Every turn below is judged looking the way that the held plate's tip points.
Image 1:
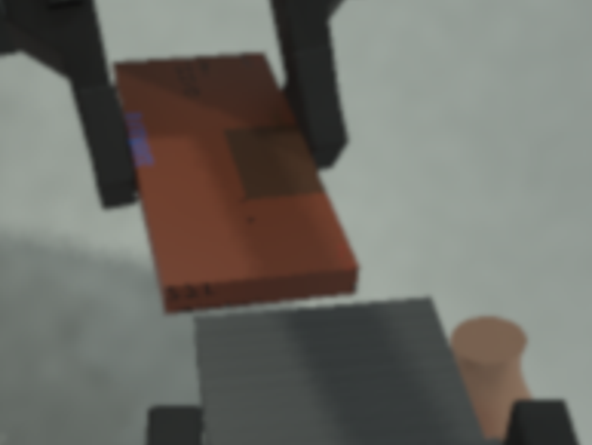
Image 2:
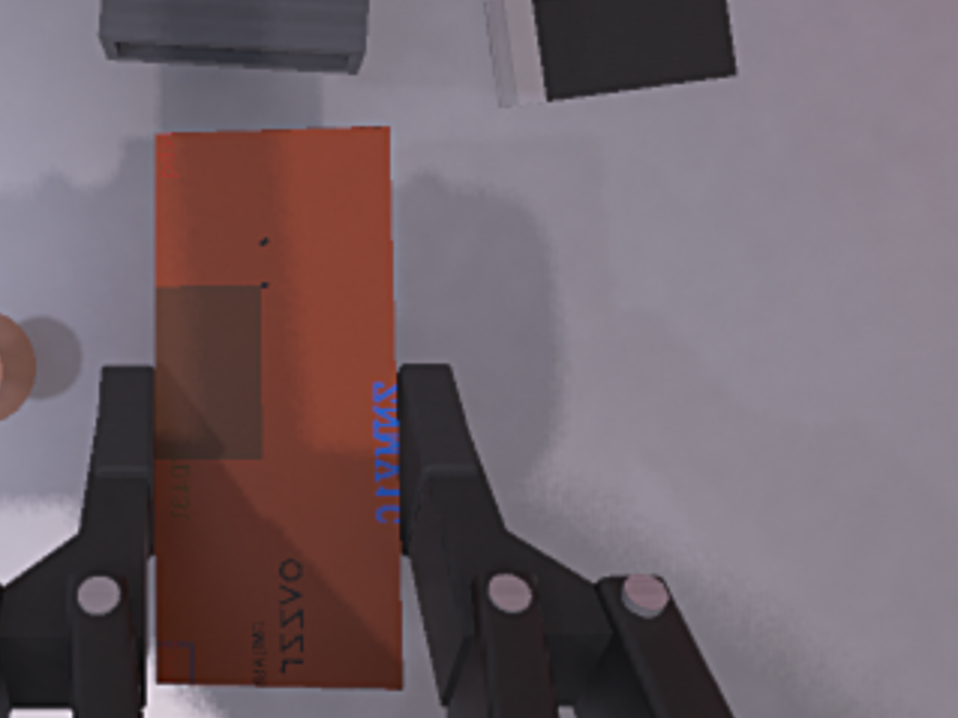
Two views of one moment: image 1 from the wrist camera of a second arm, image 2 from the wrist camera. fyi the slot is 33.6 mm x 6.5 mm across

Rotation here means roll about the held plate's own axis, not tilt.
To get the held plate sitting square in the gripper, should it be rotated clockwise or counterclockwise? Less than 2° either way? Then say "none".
Clockwise
